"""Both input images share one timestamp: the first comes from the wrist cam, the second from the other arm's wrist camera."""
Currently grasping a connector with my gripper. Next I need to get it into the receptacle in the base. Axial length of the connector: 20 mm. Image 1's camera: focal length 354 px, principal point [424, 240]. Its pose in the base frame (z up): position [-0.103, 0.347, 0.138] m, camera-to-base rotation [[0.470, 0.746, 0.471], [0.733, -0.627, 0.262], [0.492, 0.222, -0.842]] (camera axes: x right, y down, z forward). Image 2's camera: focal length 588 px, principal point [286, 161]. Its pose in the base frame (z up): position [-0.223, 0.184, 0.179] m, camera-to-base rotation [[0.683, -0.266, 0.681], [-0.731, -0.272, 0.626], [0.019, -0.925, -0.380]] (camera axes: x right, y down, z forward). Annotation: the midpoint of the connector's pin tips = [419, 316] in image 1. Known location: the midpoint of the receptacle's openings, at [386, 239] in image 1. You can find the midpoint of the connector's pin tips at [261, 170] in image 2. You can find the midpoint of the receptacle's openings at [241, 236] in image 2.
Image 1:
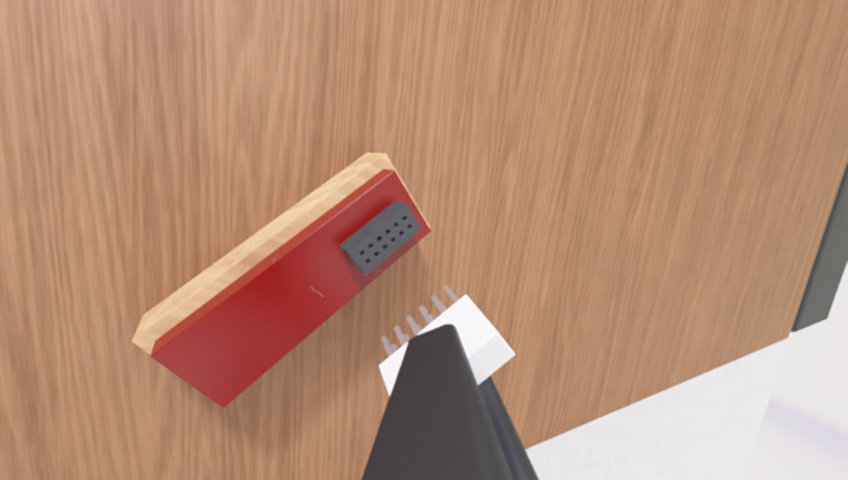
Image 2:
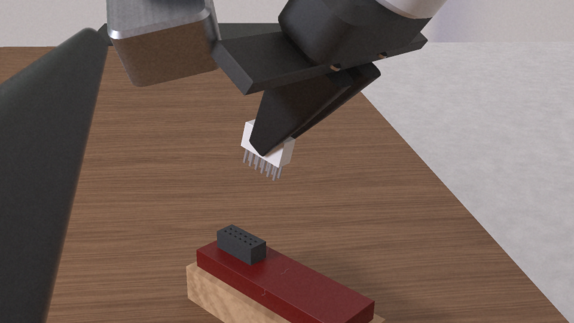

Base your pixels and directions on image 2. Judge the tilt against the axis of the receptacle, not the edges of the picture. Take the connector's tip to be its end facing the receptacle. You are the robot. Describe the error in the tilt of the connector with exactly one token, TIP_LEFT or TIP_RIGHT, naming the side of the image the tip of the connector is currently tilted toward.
TIP_LEFT
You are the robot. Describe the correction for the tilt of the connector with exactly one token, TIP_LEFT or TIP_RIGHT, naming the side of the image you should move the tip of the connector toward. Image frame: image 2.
TIP_RIGHT
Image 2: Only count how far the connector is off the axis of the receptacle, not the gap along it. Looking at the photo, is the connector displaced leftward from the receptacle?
No
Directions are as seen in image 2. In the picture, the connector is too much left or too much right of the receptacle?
Too much right
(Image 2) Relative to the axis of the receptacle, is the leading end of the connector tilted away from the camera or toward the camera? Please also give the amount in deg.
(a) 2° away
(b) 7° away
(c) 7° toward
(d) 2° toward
b
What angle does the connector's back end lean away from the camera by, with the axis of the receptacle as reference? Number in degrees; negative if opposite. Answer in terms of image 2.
-7
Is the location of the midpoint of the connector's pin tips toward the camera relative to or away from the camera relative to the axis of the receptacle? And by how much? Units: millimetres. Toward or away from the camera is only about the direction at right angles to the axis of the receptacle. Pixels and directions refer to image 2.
Toward, 7 mm
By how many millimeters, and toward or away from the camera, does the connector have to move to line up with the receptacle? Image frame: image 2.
7 mm away from the camera.
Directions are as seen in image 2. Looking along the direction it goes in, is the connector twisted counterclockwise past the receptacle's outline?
Yes.
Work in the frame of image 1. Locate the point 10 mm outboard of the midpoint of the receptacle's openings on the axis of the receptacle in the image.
[400, 247]
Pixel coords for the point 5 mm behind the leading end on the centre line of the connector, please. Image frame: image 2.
[263, 160]
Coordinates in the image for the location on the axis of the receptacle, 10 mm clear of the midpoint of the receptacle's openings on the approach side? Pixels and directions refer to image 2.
[240, 217]
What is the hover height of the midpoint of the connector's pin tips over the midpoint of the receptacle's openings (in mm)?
38 mm
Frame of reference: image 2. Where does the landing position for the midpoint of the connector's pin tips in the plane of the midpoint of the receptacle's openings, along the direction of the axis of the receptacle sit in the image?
[261, 243]
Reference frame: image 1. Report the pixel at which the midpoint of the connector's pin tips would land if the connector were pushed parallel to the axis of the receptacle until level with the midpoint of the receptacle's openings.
[361, 268]
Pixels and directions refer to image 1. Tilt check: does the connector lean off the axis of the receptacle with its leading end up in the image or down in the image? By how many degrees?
Up, 10°
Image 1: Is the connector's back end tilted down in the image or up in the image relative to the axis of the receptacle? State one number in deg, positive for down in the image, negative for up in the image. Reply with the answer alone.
10
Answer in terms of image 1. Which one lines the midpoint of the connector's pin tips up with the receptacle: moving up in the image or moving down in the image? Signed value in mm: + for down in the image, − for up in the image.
-8
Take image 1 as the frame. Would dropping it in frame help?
No
